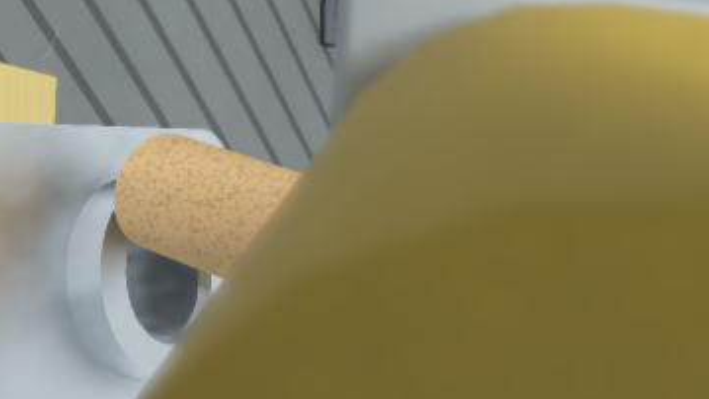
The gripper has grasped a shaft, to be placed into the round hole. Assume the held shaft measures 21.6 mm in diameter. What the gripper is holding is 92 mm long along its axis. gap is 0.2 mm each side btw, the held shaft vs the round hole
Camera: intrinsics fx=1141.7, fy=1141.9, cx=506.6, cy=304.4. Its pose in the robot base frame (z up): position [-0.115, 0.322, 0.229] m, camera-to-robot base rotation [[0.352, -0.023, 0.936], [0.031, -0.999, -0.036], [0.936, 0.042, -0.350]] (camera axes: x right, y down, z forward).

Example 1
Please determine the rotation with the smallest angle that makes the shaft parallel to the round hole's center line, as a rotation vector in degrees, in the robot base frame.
[-19, 10, -1]
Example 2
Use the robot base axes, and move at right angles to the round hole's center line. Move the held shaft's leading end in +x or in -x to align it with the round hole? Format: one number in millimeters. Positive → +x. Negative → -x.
6.4
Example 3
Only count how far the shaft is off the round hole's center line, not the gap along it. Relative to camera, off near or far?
Near
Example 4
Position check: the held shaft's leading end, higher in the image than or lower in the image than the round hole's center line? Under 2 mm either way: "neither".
Higher
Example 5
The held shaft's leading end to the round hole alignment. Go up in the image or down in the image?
Down
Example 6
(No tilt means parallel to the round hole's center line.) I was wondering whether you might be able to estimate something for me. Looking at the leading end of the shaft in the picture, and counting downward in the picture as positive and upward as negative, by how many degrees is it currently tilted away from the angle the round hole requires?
-18°
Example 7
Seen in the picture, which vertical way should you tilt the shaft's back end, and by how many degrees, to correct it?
Up, 18°
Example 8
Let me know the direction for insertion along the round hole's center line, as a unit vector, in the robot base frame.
[0.01, -0.08, -1.00]
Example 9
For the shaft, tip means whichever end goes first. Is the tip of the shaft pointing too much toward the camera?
No
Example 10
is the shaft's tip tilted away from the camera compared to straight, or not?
yes
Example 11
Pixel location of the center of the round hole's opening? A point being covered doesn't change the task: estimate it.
x=170, y=277
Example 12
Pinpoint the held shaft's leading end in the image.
x=163, y=191
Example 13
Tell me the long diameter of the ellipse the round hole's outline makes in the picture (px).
116 px
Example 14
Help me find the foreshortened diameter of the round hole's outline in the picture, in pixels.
73 px
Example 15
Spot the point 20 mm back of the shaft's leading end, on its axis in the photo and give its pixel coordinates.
x=240, y=219
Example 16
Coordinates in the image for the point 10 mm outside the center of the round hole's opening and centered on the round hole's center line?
x=215, y=274
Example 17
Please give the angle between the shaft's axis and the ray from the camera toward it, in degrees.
43 degrees
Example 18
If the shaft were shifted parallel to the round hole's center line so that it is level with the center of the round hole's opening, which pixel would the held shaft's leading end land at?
x=144, y=193
